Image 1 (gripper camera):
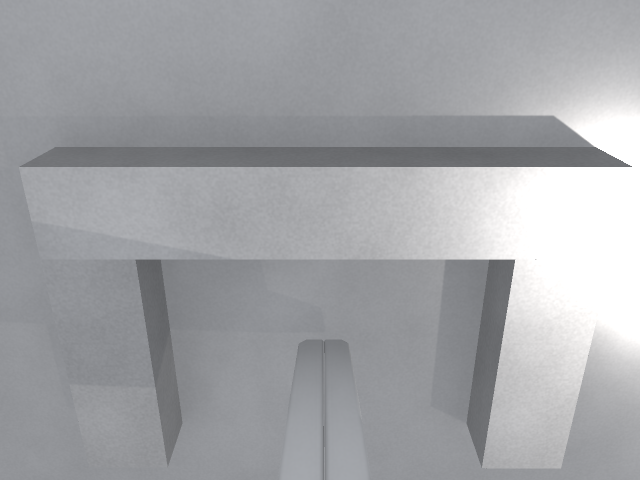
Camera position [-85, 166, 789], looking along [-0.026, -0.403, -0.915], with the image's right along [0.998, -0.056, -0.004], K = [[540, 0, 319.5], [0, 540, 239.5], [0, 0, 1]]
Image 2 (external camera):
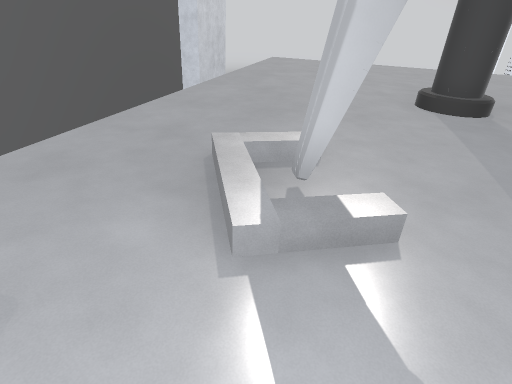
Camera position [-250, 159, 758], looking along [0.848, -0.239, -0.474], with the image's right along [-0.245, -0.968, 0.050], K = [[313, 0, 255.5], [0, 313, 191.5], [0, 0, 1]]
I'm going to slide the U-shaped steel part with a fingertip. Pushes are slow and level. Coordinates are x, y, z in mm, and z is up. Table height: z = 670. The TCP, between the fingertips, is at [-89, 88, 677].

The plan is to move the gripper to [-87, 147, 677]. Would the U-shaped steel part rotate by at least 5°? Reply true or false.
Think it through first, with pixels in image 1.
The push goes from [323, 346] to [320, 104].
In image 1, it goes mostly up.
The center of mass is at [324, 281].
The push's line passes through the center of mass.
Pushing up, through the center of mass, slides it with almost no turn.
Answer: false
